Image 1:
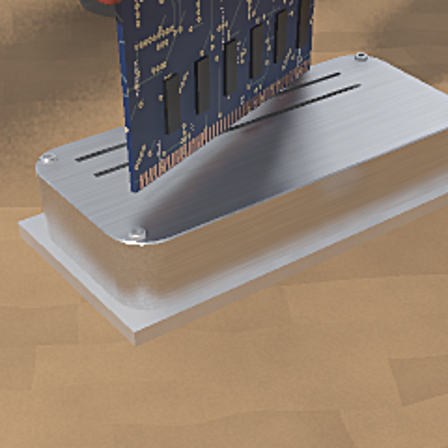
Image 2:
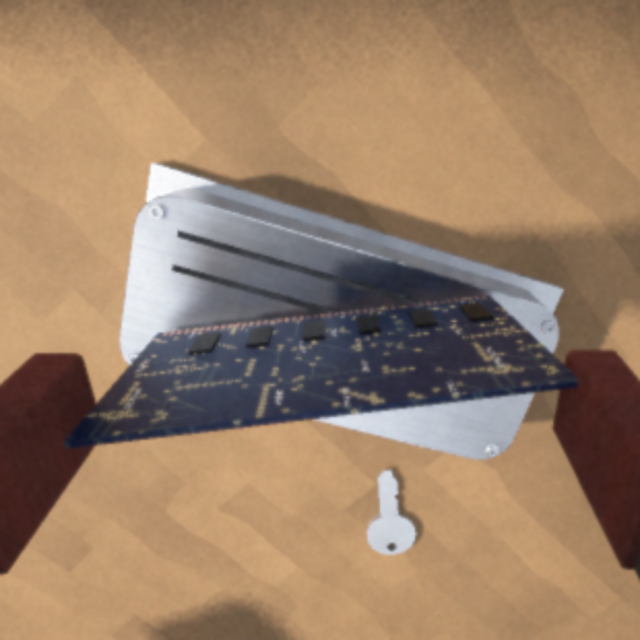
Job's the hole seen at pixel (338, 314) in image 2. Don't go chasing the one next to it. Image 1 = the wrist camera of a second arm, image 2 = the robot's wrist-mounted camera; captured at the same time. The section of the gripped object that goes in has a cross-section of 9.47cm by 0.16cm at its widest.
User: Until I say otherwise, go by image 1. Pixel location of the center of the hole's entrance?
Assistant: [238, 126]
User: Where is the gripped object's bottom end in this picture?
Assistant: [231, 124]
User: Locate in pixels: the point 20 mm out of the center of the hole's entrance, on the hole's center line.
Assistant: [238, 55]
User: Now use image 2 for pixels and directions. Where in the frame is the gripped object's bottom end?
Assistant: [325, 316]
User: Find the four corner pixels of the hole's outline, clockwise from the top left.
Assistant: [180, 266], [485, 351], [482, 357], [179, 272]
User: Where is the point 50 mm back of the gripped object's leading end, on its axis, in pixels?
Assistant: [325, 383]
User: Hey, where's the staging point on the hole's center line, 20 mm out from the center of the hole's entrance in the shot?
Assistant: [336, 336]
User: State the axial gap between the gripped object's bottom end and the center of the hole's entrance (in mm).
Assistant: 2.1 mm
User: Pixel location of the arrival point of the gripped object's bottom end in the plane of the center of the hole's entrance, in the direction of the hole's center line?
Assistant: [325, 313]
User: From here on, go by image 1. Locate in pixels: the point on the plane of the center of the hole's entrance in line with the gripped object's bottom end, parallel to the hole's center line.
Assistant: [231, 131]
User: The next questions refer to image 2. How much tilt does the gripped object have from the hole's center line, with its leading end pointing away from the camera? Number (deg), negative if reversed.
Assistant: +1
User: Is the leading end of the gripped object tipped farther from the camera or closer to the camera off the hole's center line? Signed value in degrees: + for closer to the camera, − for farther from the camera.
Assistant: -1
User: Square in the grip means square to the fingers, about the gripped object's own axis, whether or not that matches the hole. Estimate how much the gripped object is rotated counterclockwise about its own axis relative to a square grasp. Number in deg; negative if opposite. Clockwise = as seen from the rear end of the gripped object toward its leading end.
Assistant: +5
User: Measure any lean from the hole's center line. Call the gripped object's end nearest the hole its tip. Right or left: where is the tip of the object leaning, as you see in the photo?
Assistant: left
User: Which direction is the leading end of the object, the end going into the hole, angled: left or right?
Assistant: left
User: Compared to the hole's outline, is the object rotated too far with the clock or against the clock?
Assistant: against
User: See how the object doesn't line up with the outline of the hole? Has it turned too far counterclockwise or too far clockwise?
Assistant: counterclockwise
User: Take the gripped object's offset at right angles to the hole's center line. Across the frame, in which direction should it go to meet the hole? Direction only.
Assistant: right
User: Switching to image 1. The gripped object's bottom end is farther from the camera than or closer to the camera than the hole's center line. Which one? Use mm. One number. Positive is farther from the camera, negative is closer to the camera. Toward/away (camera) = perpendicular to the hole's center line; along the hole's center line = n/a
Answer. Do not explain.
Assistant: -2.9
